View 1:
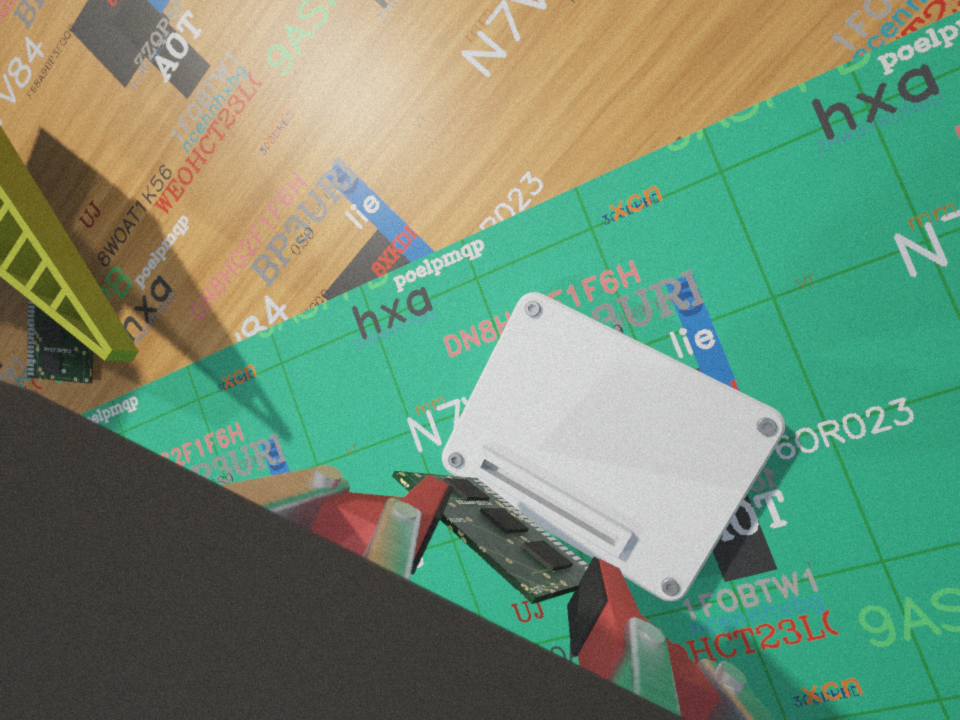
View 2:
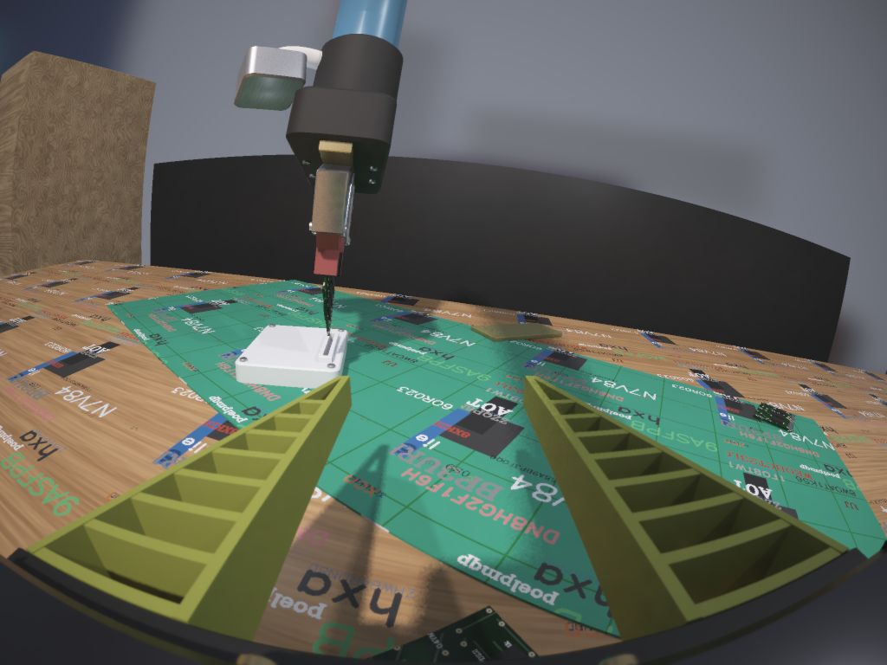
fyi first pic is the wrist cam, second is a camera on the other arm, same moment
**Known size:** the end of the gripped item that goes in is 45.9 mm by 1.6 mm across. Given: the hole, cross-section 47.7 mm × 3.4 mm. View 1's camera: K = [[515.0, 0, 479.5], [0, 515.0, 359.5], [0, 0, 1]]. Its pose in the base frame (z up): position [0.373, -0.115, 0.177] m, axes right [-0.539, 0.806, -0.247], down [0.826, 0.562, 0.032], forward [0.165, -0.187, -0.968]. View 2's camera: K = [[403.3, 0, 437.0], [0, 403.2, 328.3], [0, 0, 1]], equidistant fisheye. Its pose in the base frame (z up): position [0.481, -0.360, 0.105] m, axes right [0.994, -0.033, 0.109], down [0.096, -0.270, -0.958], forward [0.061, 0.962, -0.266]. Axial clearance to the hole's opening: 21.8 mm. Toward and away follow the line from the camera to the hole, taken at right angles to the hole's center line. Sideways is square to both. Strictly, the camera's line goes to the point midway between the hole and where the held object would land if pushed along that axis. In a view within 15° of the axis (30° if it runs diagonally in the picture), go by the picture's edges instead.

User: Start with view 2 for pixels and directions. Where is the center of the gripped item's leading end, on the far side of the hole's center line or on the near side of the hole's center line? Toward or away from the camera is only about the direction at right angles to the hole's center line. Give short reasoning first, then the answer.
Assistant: View 2: leading end at (331, 312), hole at (329, 343)
View 1: leading end at (533, 525), hole at (547, 501)
Let g be the gap along the axis, d the offset away from view 2's camera, and s the offset to the right in view 2
s ≈ 0.5 mm
In view 2 it looks 20.3 mm out along the axis: 0.95 g + 0.32 d = 20.3
In view 1 it looks -1.0 mm across the axis (right is positive): 1.0 d - 0.01 s = -1.0
Solving: g = 21.7 mm, d = -1.0 mm
Answer: Near side
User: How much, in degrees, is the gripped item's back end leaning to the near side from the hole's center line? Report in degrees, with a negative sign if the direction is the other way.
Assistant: 25
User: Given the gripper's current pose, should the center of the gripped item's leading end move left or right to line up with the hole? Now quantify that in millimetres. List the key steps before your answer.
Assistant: Leading end at (331, 312), hole at (329, 343)
Gap along the axis ≈ 21.8 mm
Pushed straight in, it lands at (330, 343)
Its miss has a component of 0.7 px right
Scale that way ≈ 1.45 px/mm
Offset = 0.7 / 1.45 = 0.5 mm
Answer: 0.5 mm left
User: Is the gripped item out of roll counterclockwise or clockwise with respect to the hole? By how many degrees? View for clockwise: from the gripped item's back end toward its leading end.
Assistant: 1° counterclockwise
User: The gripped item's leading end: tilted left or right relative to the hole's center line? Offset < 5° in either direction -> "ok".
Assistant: Right
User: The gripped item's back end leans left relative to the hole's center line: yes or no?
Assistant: Yes
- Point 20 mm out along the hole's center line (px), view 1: (538, 523)
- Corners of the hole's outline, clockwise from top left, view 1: (484, 458), (619, 537), (614, 547), (479, 467)
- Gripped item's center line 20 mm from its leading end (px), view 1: (494, 527)
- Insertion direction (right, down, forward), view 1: [0.25, -0.03, 0.97]
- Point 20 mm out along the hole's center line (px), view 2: (330, 314)
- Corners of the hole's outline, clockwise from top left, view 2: (330, 333), (335, 333), (328, 355), (322, 355)
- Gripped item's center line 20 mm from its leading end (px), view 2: (328, 288)
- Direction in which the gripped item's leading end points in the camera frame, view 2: [-0.09, 0.75, 0.66]
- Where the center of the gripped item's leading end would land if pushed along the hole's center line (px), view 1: (544, 501)
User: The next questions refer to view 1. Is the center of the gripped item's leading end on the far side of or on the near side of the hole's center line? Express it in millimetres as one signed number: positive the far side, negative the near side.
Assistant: 0.5
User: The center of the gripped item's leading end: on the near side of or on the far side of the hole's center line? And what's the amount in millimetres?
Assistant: 0.5 mm to the far side
